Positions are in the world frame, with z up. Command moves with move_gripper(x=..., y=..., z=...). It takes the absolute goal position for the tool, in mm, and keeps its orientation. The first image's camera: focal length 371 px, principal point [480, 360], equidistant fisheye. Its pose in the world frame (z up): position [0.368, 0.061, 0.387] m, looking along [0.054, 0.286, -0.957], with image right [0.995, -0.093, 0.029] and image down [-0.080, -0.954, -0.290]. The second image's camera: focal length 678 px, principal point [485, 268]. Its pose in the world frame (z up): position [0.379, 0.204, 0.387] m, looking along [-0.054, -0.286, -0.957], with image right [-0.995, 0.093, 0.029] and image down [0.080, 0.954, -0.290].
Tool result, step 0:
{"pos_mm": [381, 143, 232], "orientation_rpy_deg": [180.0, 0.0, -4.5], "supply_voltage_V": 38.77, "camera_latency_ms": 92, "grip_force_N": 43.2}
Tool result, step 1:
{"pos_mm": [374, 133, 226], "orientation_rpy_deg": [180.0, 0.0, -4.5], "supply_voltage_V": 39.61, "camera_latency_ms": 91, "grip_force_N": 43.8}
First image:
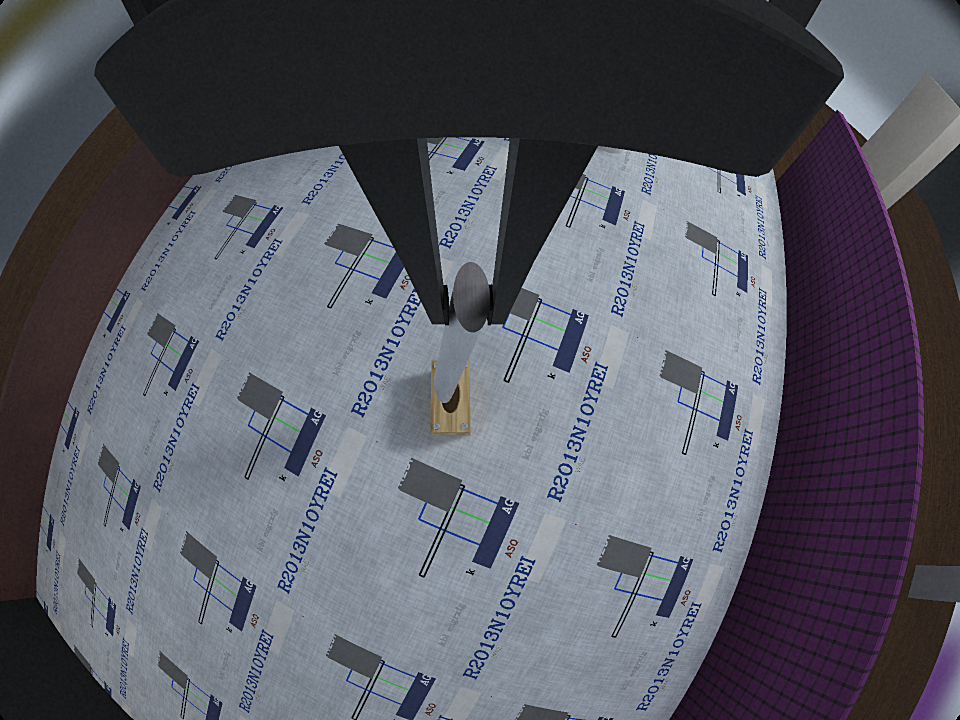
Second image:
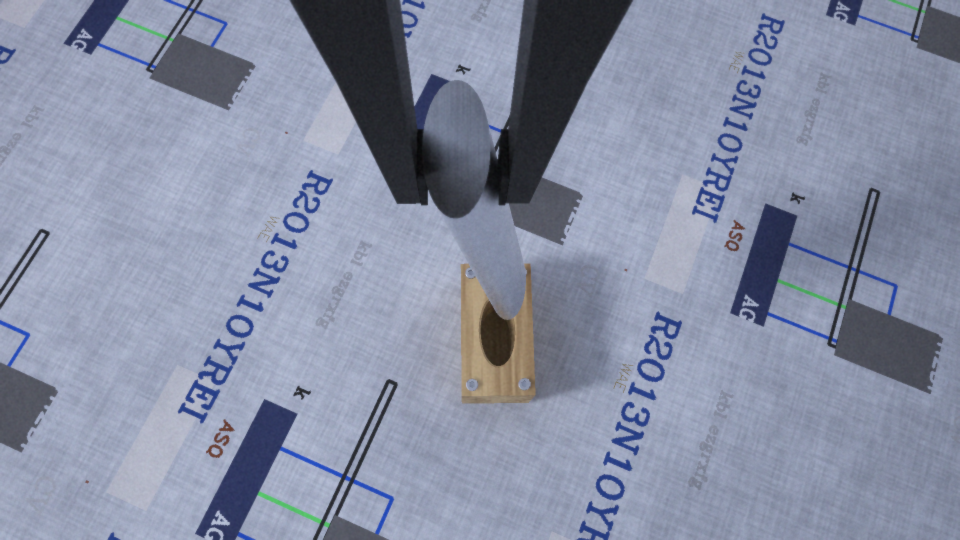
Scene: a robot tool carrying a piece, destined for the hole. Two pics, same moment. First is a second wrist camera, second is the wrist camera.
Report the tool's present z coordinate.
226 mm
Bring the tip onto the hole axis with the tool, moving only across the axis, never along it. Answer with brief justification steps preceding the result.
Now at [374, 133, 226]
Move by [1, 6, 0]
x: 374 + 1 = 375
y: 133 + 6 = 139
z: 226 + 0 = 226
Final answer: move_gripper(x=375, y=139, z=226)
